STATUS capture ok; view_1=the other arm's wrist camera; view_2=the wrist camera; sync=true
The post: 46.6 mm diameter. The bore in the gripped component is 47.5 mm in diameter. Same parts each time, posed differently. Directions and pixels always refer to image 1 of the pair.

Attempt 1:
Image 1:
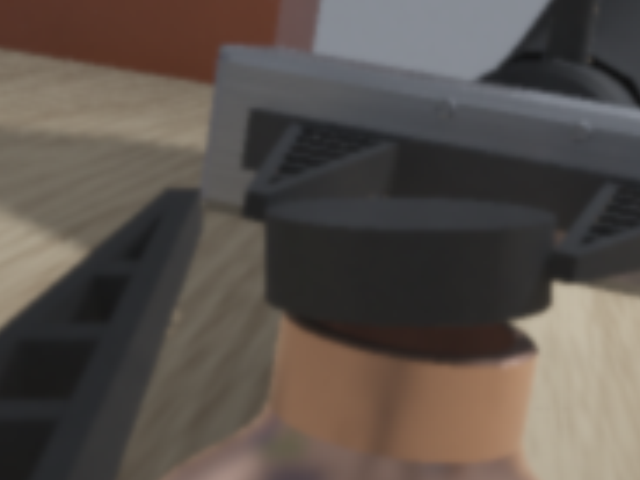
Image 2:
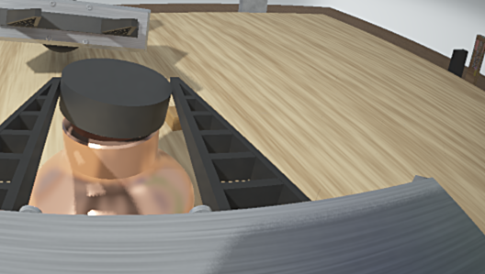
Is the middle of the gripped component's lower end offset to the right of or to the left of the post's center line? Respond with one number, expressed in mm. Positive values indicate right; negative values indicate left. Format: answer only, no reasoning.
-1.3

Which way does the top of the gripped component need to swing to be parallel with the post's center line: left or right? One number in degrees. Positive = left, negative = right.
-8

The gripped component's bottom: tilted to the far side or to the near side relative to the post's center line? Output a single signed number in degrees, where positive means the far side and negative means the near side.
-2

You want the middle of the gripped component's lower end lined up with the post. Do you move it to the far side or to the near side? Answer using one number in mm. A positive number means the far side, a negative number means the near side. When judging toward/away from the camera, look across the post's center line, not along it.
+2.4

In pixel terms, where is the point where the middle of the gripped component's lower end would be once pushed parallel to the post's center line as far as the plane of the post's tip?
(404, 324)

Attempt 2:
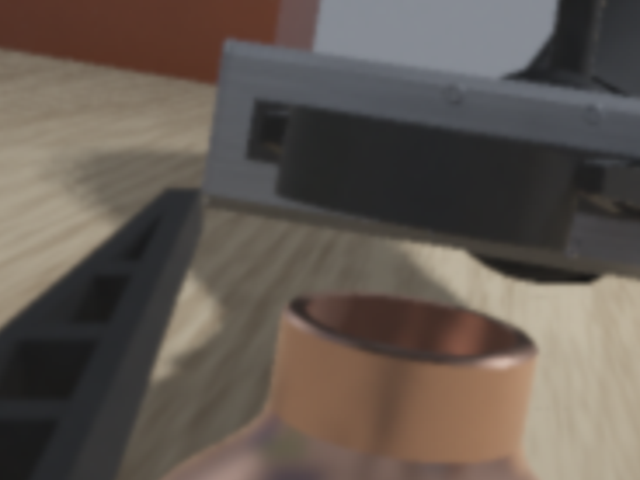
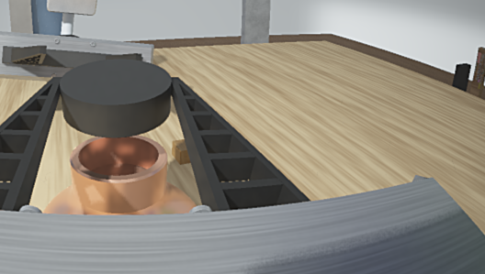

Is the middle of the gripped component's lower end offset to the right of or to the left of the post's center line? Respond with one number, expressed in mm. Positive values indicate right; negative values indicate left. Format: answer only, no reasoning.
-1.4

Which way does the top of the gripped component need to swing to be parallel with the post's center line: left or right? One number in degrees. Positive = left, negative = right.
+2

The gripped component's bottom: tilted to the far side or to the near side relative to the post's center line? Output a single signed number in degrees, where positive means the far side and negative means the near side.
-6

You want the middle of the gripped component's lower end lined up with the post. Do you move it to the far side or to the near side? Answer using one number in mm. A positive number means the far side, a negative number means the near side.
+8.8

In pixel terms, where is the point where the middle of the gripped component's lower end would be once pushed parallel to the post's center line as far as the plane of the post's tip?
(402, 332)
